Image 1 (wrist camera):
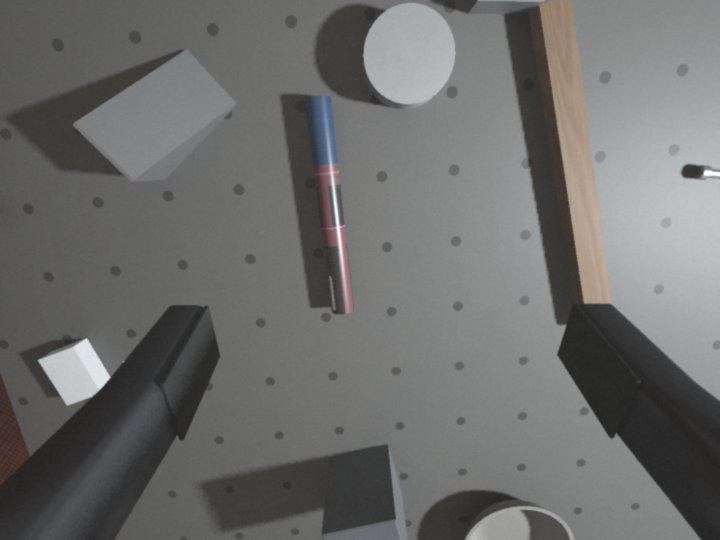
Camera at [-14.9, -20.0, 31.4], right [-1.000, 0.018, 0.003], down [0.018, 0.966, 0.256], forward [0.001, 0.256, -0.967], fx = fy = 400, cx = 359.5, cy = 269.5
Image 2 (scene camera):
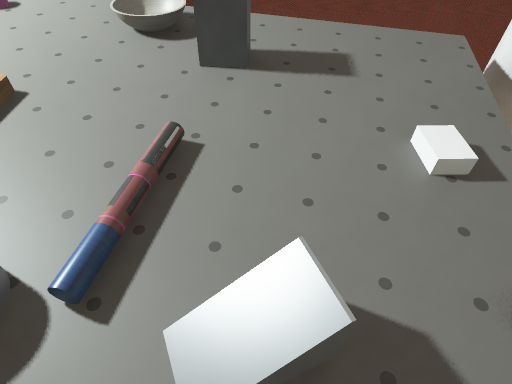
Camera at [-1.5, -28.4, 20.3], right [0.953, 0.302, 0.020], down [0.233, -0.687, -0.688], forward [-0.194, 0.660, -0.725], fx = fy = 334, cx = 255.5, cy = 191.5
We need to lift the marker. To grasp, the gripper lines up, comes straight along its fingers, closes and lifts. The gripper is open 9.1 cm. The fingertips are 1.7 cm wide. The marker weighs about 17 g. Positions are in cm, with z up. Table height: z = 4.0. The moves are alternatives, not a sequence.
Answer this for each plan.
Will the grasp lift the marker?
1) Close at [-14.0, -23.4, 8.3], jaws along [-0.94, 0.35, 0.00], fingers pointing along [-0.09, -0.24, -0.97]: No.
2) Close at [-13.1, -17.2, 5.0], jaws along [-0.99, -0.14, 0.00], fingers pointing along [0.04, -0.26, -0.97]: Yes.
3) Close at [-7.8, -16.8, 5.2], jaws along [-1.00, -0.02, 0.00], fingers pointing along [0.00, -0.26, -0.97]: No.
